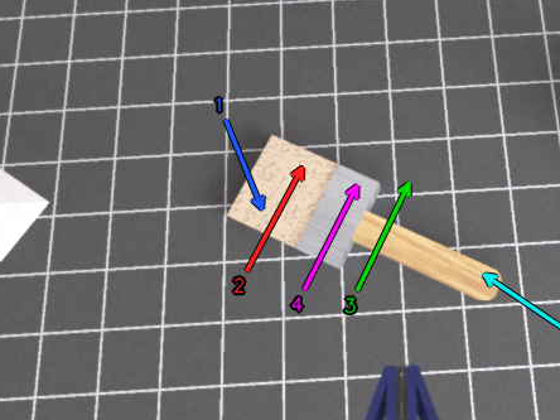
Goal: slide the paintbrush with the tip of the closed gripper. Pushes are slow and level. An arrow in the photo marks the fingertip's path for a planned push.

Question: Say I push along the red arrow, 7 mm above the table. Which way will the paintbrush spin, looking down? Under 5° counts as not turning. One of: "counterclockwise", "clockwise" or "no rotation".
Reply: clockwise
